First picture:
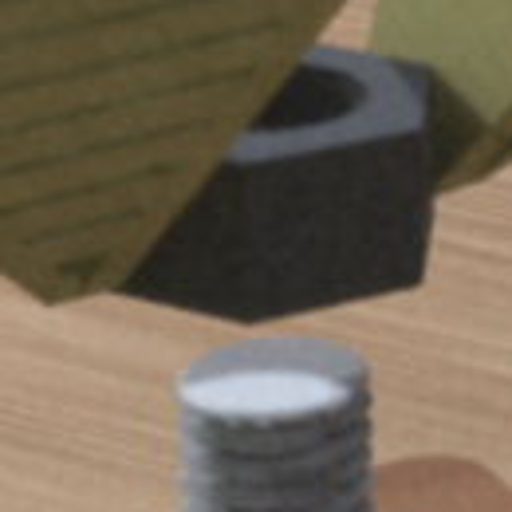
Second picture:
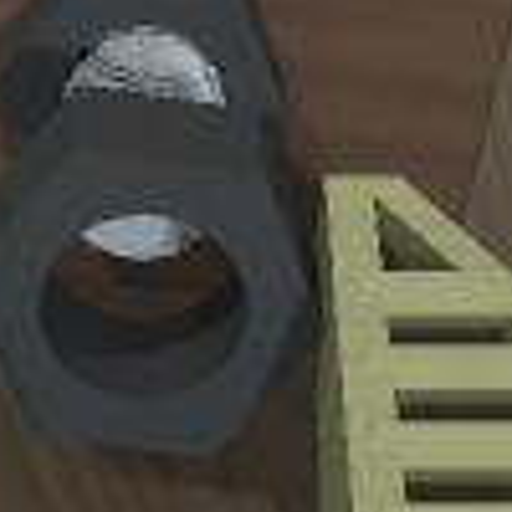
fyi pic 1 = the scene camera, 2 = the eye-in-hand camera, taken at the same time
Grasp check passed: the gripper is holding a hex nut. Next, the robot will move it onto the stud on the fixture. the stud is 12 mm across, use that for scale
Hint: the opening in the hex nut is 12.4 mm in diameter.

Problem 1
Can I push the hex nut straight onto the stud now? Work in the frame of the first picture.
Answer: Yes. It's lined up and straight, so slide it straight on.
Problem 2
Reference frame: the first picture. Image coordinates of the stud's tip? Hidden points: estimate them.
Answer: x=273, y=373
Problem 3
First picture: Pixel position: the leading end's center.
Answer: x=269, y=254
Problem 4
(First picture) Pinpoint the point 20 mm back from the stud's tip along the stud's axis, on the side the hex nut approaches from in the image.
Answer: x=266, y=64
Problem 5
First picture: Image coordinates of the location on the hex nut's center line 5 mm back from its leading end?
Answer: x=267, y=177
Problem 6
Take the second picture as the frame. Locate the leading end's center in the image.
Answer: x=143, y=233
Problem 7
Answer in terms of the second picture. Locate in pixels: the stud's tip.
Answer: x=143, y=185
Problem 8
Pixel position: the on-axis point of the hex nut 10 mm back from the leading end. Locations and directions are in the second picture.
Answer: x=143, y=308
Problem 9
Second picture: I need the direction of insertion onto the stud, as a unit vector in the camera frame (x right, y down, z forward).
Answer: [0.00, -0.48, 0.88]
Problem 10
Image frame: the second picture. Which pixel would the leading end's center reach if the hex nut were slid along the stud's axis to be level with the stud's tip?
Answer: x=143, y=182
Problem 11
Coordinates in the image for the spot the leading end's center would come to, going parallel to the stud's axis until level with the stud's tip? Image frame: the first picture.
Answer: x=272, y=372
